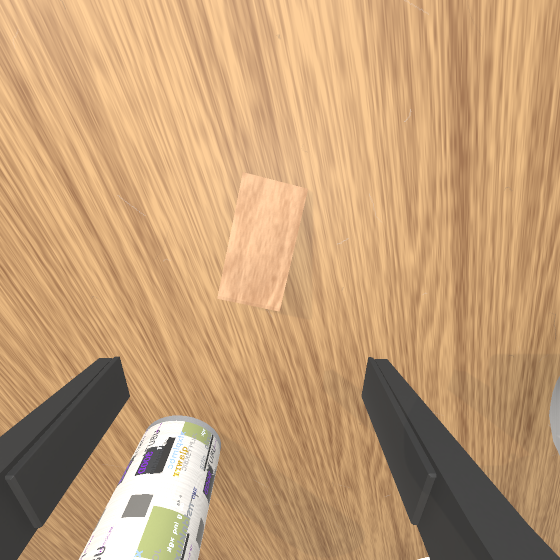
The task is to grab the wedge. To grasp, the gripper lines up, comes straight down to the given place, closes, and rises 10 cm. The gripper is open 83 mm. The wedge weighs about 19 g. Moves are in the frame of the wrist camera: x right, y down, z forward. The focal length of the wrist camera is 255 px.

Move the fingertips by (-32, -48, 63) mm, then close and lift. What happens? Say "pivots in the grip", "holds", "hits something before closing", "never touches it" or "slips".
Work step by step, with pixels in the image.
Open fingertips: (136, 256) and (276, 257)
Their height above the table: 8 mm
Way in: a finger hits the wedge at (277, 275).
Answer: hits something before closing
